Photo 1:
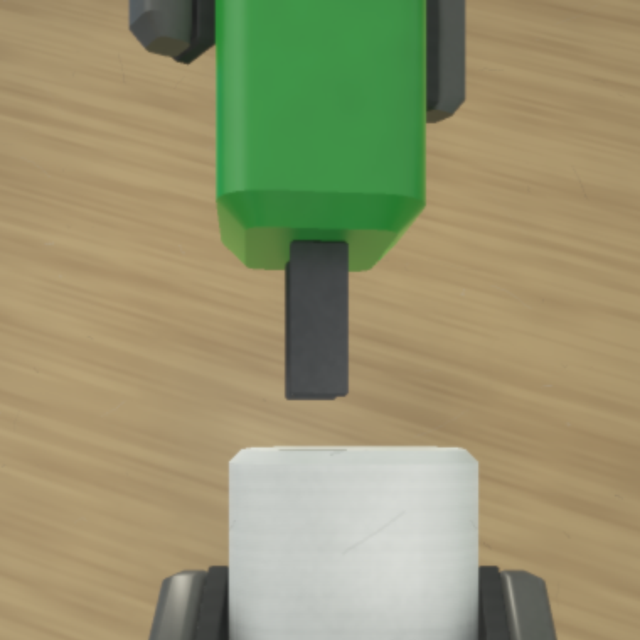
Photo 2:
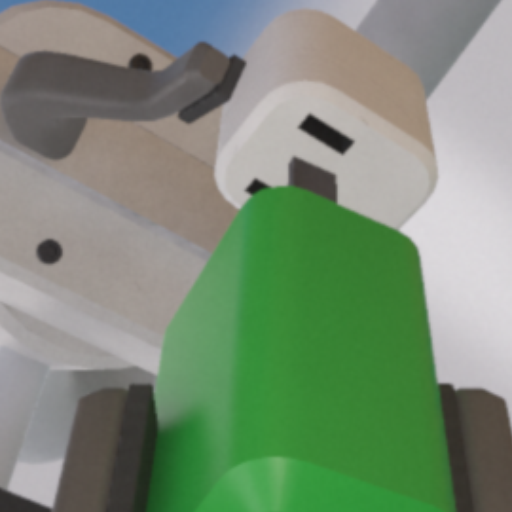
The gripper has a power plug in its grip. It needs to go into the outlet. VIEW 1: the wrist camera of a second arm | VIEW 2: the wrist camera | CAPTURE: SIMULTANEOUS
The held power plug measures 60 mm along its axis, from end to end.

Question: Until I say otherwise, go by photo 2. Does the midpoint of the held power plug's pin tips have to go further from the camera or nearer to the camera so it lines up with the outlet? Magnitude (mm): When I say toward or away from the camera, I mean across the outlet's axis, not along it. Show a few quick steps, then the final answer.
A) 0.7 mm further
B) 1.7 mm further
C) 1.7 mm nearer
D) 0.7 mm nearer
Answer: Photo 2: leading end at (289, 202), outlet at (298, 166)
Photo 1: leading end at (314, 398), outlet at (315, 448)
Let g be the gap along the axis, d the offset away from photo 2's camera, and s the offset to the right in photo 2
s ≈ -1.1 mm
In photo 2 it looks 4.7 mm out along the axis: 0.57 g + 0.82 d + 0.01 s = 4.7
In photo 1 it looks 5.8 mm out along the axis: 1.0 g - 0.02 d + 0.01 s = 5.8
Solving: g = 5.8 mm, d = 1.7 mm
So: C

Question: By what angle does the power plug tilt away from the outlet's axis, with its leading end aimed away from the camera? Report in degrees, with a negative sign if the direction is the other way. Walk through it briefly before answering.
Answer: If it were straight, the power plug would be seen about 36° from end-on
It's seen about 36° from end-on
Its rear end leans 36 - 36 = 0°
So: 0

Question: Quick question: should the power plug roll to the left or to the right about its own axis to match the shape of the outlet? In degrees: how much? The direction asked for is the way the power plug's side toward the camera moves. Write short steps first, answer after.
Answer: Across its leading end, its midline runs from (268, 193) to (310, 211)
Matched to the outlet, that would run from (270, 191) to (308, 213)
So it's rolled about 8° to the left
So: 8° right

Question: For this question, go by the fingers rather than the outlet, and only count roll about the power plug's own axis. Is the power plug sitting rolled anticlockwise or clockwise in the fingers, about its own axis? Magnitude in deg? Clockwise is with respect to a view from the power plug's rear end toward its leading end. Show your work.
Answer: Across its leading end, its midline runs from (268, 193) to (310, 211)
Square in the fingers, that would run from (266, 202) to (313, 202)
So it's rolled about 28° clockwise
So: 28° clockwise
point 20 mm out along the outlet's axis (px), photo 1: (315, 279)
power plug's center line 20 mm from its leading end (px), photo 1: (314, 226)
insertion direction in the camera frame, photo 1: [0.00, 1.00, 0.00]
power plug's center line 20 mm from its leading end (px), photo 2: (287, 303)
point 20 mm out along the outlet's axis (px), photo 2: (297, 260)
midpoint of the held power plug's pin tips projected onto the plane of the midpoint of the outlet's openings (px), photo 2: (290, 177)
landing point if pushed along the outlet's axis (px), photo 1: (314, 449)
